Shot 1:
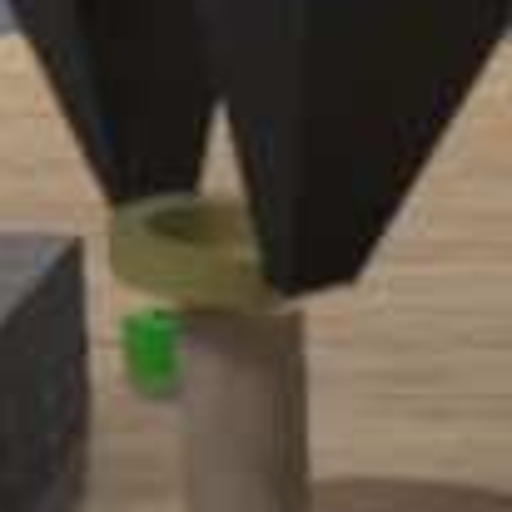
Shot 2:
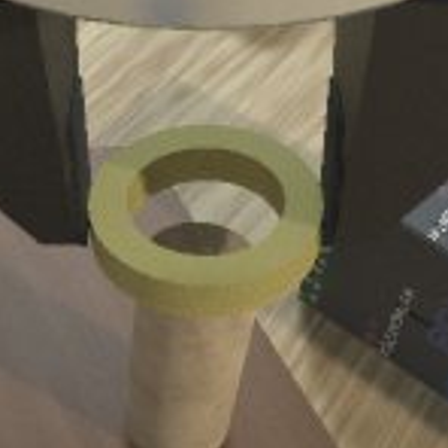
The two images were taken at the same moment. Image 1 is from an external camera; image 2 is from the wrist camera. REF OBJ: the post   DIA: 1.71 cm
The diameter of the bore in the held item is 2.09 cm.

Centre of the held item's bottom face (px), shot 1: (227, 271)
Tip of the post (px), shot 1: (240, 306)
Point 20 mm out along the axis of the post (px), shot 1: (235, 154)
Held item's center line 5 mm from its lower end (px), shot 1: (226, 234)
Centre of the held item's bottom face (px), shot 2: (205, 232)
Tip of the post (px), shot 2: (202, 267)
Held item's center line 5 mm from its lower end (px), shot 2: (205, 205)
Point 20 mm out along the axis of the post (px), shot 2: (221, 161)
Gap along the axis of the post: 4.9 mm
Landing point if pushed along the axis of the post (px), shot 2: (201, 256)
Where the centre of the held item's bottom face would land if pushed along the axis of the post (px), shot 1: (228, 307)
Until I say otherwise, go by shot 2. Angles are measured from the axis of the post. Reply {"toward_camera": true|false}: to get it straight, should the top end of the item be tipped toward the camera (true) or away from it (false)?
{"toward_camera": true}
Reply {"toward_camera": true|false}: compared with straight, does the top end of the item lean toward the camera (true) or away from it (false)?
{"toward_camera": false}
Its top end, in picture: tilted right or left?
left
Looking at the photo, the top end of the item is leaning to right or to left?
left
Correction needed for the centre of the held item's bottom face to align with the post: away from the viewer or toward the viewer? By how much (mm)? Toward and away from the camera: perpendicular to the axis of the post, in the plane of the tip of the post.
Toward, 2.0 mm
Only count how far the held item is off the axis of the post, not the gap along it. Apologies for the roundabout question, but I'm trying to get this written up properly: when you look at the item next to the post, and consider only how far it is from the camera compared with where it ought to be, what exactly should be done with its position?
Move it closer to the camera
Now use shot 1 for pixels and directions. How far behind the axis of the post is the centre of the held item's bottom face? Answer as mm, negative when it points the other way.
-1.2
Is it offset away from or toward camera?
Toward
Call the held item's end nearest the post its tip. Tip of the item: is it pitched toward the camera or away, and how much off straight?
Away, 7°
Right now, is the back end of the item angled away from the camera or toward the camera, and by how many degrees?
Toward the camera, 7 degrees
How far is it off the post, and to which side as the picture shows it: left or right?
1.6 mm to the left
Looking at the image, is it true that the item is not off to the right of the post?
Yes
